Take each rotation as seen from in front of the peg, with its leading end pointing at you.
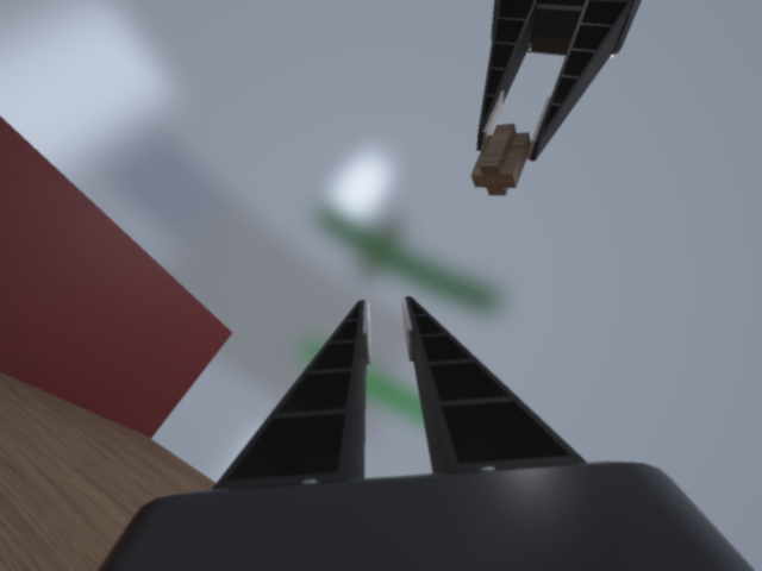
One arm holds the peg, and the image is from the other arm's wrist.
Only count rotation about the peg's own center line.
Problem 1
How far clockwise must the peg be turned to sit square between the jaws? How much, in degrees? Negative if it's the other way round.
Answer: 18

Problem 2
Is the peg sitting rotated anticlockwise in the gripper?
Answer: Yes
